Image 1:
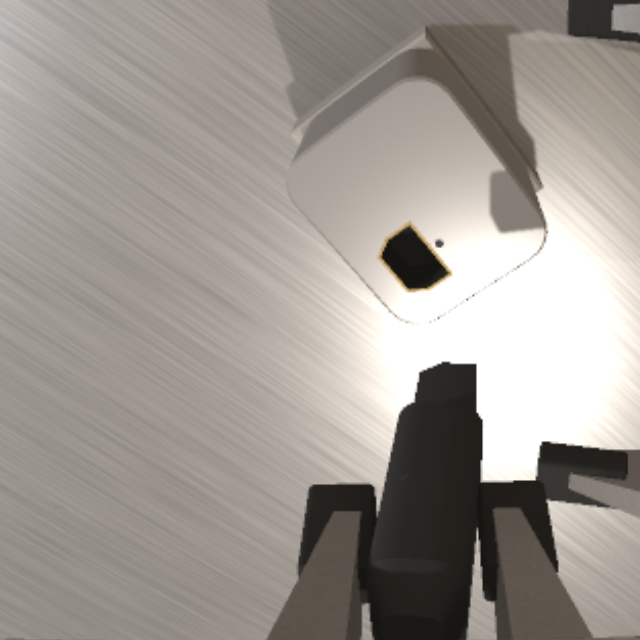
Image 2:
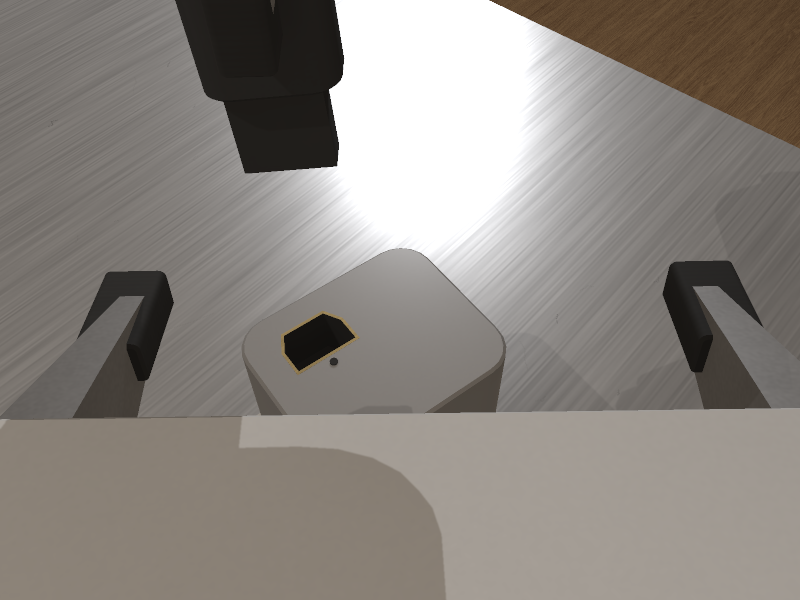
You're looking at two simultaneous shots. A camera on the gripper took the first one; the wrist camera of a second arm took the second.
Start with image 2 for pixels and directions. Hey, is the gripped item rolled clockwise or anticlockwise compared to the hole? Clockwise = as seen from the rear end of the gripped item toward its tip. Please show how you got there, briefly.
Across its tip, its midline runs from (249, 156) to (339, 149)
Matched to the hole, that would run from (254, 172) to (332, 134)
So it's rolled about 36° clockwise
So: Clockwise

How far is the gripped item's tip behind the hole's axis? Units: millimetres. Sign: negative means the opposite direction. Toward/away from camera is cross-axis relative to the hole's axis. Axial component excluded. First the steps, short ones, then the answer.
Image 2: tip at (293, 152), hole at (315, 339)
Image 1: tip at (448, 397), hole at (412, 261)
Let g be the gap along the axis, d the offset away from image 2's camera, and s the offset to the right in image 2
s ≈ 2.0 mm
In image 2 it looks 32.2 mm out along the axis: 0.57 g + 0.82 d - 0.01 s = 32.2
In image 1 it looks 7.0 mm across the axis (right is positive): -0.97 d - 0.23 s = 7.0
Solving: g = 67.6 mm, d = -7.7 mm
So: -7.7

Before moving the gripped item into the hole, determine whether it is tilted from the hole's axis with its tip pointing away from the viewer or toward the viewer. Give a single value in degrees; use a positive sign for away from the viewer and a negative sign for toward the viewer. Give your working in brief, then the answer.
Tip at (293, 152)
10 mm back along its center line: (282, 102)
If it were straight, that would be at (286, 106)
The difference has a component of 5.0 px away from the viewer
At about 4.0 px/mm, that's 5.0 / 4.0 = 1.2 mm
Its rear end leans asin(1.2 / 10) = 7° that way, so its tip points toward the viewer
So: -7

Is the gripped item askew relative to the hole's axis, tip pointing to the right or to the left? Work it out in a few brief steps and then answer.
Tip at (293, 152)
10 mm back along its center line: (282, 102)
If it were straight, that would be at (286, 106)
The difference has a component of 3.8 px to the left
At about 6.19 px/mm, that's 3.8 / 6.19 = 0.6 mm
Its rear end leans asin(0.6 / 10) = 3° that way, so its tip points to the right
So: Right

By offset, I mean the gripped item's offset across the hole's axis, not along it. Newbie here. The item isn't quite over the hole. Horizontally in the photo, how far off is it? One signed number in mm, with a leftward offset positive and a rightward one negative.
-2.0 mm

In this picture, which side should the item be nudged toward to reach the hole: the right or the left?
It should be nudged toward the left.

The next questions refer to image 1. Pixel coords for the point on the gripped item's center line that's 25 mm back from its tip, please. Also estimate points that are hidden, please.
(434, 494)

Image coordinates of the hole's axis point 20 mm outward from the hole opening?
(411, 296)

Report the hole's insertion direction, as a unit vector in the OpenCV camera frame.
[0.01, -0.65, 0.76]

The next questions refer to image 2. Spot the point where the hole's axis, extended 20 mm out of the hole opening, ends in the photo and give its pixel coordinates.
(306, 289)

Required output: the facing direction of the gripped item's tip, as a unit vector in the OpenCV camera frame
[0.10, 0.68, 0.73]

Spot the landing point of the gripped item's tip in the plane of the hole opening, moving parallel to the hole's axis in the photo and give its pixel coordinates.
(327, 363)

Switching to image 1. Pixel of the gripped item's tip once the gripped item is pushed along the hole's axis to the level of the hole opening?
(441, 248)

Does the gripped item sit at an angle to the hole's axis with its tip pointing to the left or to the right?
Right
